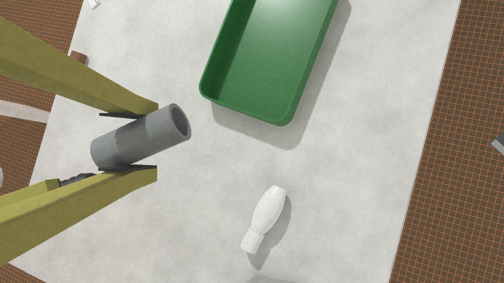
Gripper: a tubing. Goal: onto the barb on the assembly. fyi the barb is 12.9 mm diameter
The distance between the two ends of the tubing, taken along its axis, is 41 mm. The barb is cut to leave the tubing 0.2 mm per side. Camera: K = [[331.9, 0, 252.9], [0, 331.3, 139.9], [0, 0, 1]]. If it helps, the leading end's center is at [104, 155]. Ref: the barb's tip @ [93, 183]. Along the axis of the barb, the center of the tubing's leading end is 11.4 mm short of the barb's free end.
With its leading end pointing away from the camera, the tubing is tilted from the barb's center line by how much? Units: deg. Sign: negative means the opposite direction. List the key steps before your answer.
If it were straight, the tubing would be seen about 50° from end-on
It's seen about 54° from end-on
Its rear end leans 54 - 50 = 4° away from the camera, so its leading end points towards the camera
=> -4
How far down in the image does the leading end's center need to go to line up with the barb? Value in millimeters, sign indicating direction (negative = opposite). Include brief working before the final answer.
Leading end at [104, 155], barb at [93, 183]
Gap along the axis ≈ 11.4 mm
Pushed straight on, it lands at [85, 163]
Its miss has a component of 21.7 px up in the image
Scale that way ≈ 2.15 px/mm
Offset = 21.7 / 2.15 = 10.1 mm
=> +10.1
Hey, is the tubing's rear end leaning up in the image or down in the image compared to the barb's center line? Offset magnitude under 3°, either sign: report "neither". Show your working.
Leading end at [104, 155]
30 mm back along its center line: [159, 131]
If it were straight, that would be at [158, 133]
The difference has a component of 1.8 px up in the image
At about 2.32 px/mm, that's 1.8 / 2.32 = 0.8 mm
Its rear end leans asin(0.8 / 30) = 2° that way, so its leading end points down in the image
=> neither
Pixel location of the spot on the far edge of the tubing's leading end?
[114, 151]
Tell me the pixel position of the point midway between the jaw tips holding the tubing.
[146, 142]
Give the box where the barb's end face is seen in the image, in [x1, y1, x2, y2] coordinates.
[84, 172, 101, 193]
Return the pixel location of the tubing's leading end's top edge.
[96, 138]
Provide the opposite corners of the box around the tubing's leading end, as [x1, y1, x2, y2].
[89, 138, 117, 172]
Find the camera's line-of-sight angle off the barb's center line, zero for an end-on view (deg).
47°
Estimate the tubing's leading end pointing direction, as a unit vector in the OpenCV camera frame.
[-0.90, 0.37, 0.22]
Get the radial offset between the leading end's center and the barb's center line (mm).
10.1 mm
